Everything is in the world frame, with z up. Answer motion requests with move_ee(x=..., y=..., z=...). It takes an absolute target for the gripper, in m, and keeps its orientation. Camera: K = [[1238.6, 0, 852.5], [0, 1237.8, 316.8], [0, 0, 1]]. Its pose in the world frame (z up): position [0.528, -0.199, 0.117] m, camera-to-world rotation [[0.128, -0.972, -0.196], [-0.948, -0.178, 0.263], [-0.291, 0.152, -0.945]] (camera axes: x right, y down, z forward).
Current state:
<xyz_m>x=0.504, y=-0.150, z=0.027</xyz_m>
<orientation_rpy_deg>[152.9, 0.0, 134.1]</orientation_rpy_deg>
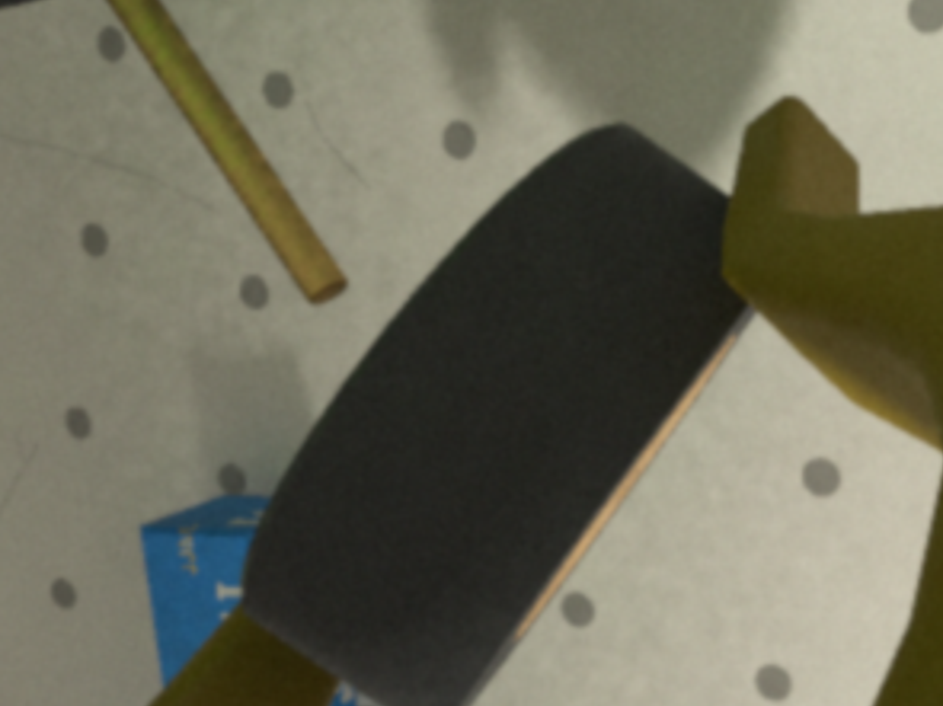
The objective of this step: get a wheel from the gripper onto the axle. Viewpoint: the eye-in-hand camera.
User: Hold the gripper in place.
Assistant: move_ee(x=0.504, y=-0.150, z=0.027)
